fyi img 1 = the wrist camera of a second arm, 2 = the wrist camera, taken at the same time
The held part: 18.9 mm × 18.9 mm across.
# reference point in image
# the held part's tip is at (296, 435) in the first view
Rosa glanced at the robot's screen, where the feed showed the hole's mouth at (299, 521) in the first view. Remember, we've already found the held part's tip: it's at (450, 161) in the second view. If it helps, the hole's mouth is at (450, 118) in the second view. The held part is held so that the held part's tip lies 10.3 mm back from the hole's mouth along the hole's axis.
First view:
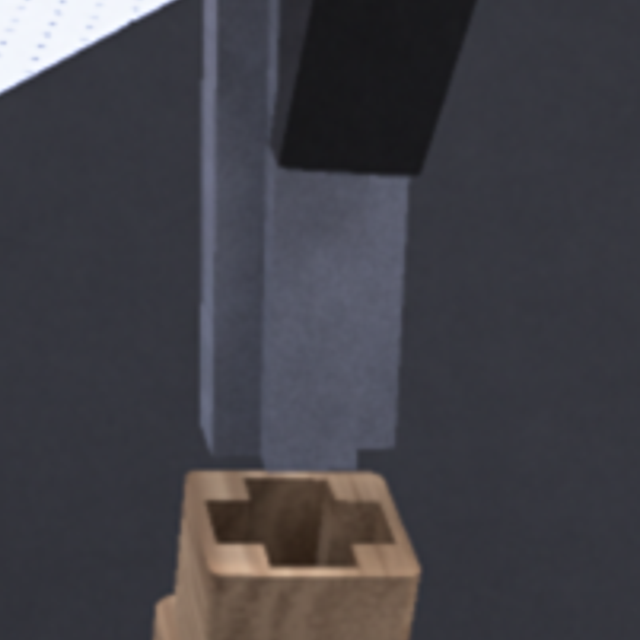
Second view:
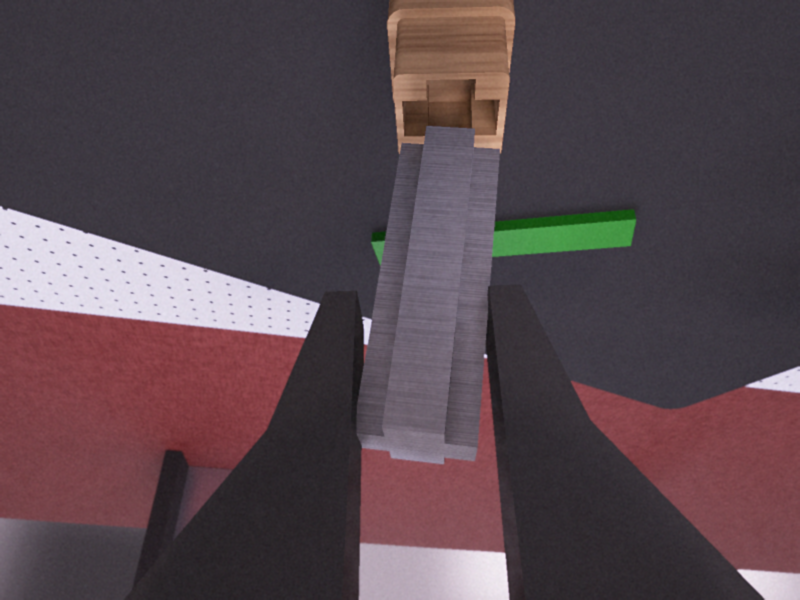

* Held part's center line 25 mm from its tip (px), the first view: (303, 199)
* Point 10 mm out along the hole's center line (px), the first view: (310, 438)
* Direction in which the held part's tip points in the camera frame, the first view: [0.01, 0.88, 0.48]
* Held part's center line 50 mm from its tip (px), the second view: (420, 404)
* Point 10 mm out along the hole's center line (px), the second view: (450, 154)
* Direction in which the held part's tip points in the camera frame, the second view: [0.13, -0.88, 0.45]
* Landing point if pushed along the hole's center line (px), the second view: (450, 124)
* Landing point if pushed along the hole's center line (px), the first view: (285, 521)

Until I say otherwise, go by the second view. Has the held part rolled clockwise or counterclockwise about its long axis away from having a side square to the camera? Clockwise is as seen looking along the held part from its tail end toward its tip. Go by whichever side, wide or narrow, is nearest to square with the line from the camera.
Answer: Counterclockwise

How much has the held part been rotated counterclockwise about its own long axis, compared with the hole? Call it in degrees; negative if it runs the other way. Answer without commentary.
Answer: 0

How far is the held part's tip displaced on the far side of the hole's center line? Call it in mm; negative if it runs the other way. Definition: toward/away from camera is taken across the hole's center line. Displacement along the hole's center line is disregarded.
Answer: 1.5

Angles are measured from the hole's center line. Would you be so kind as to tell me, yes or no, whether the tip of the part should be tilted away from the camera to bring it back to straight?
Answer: Yes

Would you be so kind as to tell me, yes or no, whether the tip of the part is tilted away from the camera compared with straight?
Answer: No

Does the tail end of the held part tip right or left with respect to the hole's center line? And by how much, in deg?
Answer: Left, 6°
